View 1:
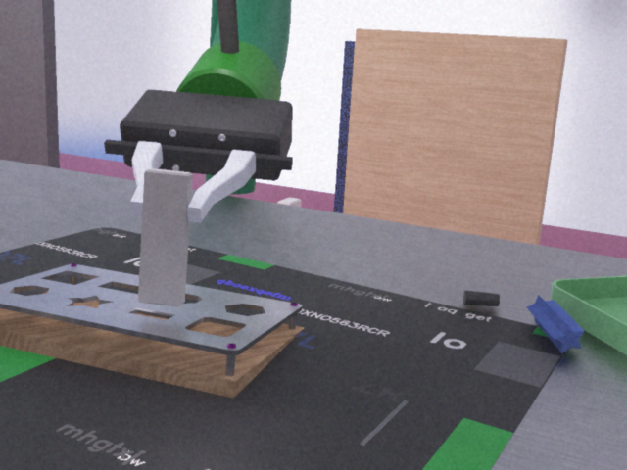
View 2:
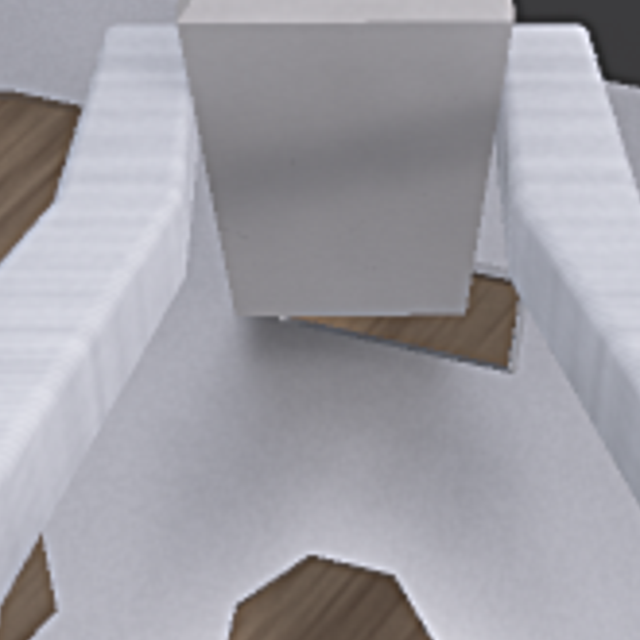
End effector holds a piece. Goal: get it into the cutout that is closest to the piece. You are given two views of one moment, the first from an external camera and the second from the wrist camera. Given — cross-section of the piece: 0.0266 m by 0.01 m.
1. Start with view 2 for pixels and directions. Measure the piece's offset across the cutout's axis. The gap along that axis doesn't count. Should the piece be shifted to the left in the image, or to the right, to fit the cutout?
It should be shifted to the right.
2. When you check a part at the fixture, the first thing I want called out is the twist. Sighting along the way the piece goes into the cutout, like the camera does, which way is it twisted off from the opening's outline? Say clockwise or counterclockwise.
counterclockwise
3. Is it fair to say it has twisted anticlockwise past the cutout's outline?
Yes
